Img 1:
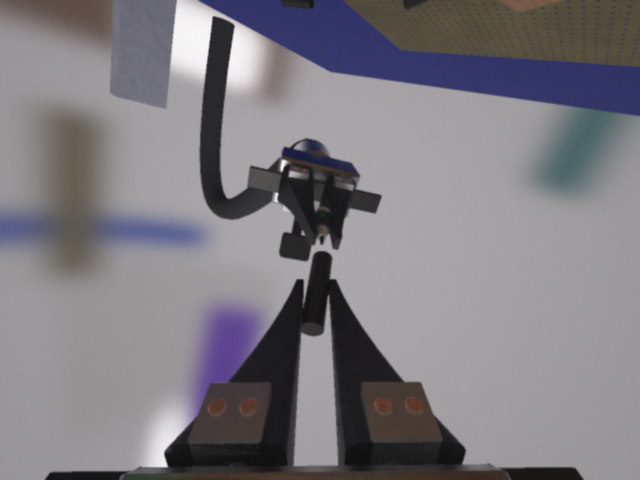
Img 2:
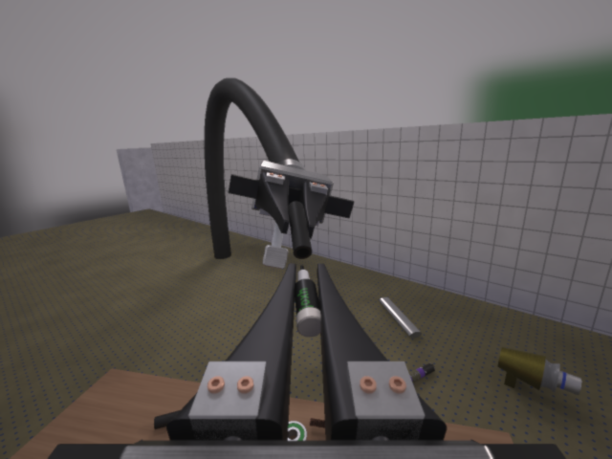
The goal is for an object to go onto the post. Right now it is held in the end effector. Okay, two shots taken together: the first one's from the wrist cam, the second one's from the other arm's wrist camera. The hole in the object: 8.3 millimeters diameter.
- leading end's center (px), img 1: (322, 257)
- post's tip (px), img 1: (321, 243)
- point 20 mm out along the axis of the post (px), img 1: (321, 259)
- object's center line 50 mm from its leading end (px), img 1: (311, 329)
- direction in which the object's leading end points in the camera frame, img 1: [0.11, -0.65, 0.75]
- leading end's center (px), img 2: (302, 252)
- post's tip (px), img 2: (301, 266)
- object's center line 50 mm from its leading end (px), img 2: (295, 208)
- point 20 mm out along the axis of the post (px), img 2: (299, 251)
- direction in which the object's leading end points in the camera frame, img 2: [0.12, 0.62, -0.77]
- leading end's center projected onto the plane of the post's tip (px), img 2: (304, 261)
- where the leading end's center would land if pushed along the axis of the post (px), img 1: (322, 248)
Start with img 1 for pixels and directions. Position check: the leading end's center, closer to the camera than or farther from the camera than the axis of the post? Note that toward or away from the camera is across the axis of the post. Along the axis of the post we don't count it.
farther
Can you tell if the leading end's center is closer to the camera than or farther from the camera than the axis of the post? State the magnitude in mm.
farther, 4 mm
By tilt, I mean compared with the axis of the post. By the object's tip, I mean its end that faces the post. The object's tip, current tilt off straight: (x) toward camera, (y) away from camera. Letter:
x
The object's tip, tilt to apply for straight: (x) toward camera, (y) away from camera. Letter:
y
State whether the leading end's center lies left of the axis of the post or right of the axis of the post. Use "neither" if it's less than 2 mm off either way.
neither
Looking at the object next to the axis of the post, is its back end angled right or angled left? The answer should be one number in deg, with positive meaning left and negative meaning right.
5
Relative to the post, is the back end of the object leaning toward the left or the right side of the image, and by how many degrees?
Toward the left side, 5 degrees
